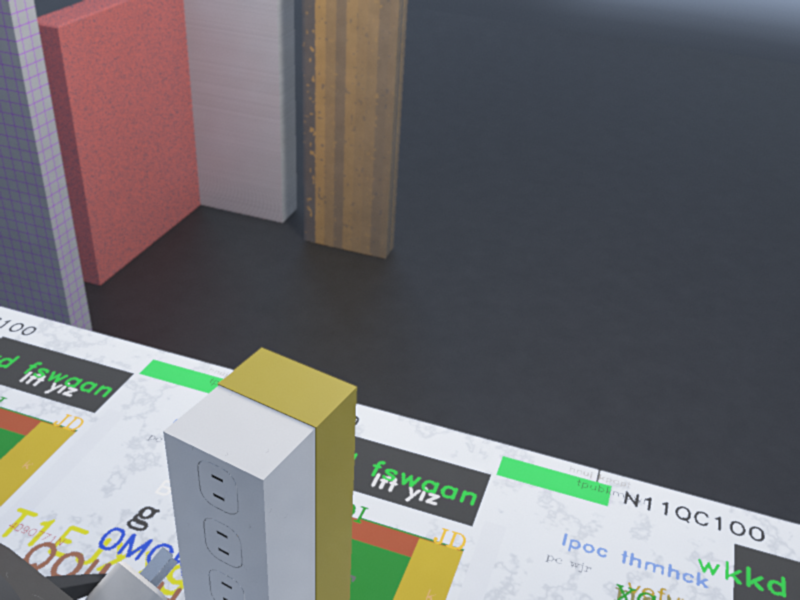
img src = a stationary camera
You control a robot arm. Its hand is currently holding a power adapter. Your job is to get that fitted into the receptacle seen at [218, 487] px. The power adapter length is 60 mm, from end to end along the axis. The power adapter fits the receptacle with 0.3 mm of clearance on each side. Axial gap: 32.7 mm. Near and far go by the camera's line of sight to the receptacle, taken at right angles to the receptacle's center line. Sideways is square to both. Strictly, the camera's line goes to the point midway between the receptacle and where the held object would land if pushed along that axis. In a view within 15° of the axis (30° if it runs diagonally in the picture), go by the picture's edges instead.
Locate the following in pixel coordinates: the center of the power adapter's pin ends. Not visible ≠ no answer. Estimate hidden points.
(170, 554)
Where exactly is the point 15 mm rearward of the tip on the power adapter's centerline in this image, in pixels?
(147, 581)
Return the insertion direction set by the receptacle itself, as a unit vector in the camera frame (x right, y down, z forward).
[0.49, -0.46, 0.74]
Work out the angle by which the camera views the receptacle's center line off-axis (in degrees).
59
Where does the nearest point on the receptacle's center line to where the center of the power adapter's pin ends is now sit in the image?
(170, 532)
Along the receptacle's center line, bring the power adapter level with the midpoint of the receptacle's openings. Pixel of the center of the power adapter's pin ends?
(216, 509)
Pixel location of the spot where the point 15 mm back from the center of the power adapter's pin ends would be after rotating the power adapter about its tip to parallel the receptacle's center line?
(147, 577)
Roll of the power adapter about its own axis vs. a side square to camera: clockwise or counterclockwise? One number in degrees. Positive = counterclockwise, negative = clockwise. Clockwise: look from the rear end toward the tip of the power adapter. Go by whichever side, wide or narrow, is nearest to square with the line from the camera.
17
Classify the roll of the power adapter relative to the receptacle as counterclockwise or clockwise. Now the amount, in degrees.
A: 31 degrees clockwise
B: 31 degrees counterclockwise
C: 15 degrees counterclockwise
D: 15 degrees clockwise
D
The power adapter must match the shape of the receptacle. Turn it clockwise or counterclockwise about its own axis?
Counterclockwise
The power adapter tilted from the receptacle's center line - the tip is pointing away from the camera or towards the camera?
Towards
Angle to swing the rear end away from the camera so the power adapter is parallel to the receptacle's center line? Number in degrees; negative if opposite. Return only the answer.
-21
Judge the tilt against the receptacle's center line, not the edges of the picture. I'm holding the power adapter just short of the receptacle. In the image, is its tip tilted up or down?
Up
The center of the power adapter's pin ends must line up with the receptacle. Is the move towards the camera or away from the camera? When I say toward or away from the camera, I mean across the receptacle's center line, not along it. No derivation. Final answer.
Towards
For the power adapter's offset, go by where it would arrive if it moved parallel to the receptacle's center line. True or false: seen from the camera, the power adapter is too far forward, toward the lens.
False
